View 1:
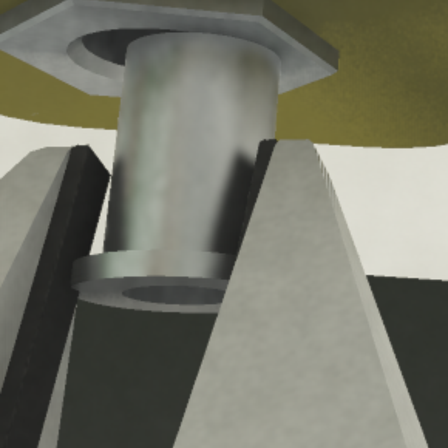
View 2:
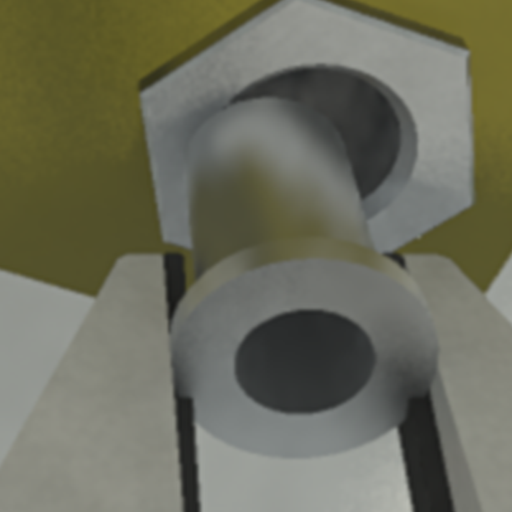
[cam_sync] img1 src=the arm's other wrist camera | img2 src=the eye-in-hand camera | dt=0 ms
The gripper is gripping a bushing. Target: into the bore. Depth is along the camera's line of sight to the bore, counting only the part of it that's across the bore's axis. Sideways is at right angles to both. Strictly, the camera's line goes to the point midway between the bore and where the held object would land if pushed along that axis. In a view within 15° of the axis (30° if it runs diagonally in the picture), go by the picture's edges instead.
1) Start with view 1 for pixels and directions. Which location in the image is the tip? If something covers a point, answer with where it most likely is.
(205, 57)

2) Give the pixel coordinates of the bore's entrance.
(168, 60)

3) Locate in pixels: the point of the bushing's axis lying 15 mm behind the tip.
(187, 230)

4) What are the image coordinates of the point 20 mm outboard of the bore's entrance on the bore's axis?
(143, 292)

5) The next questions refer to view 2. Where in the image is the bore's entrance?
(311, 153)

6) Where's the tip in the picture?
(264, 165)

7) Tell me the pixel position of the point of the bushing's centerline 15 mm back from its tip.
(292, 303)

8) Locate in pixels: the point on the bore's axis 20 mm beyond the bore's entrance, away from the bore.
(361, 344)

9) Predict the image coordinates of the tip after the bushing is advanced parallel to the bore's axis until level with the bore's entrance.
(264, 164)

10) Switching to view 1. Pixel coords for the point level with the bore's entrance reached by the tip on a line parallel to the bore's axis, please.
(205, 55)

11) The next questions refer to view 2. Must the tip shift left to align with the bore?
No

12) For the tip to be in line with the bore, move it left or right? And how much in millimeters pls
Right, 4 mm
